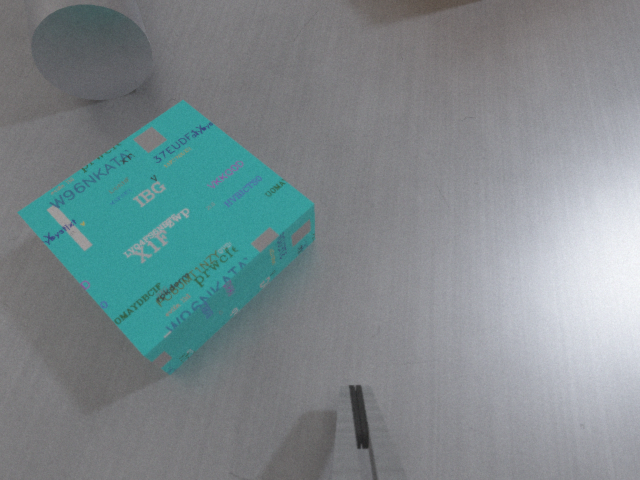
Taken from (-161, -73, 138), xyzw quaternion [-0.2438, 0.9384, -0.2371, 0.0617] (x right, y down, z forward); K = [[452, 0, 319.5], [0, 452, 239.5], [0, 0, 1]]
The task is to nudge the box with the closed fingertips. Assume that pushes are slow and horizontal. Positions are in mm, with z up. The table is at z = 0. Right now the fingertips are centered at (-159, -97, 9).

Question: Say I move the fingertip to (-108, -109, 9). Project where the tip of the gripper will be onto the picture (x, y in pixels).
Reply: (226, 273)

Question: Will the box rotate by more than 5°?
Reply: No.
